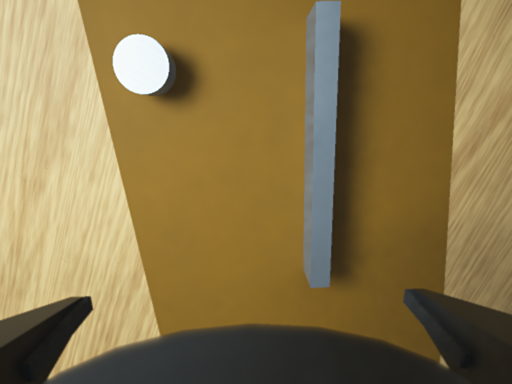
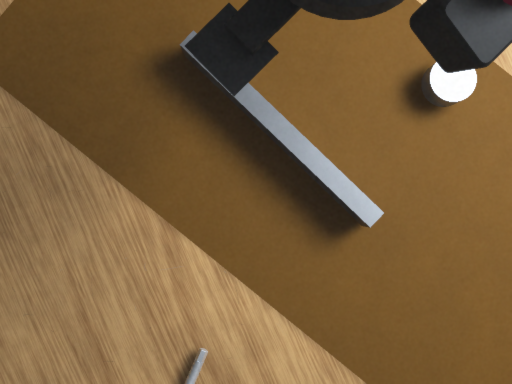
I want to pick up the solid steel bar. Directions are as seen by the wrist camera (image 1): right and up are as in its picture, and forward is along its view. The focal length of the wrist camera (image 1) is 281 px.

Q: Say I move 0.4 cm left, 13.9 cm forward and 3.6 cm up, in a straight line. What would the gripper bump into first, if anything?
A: The solid steel bar
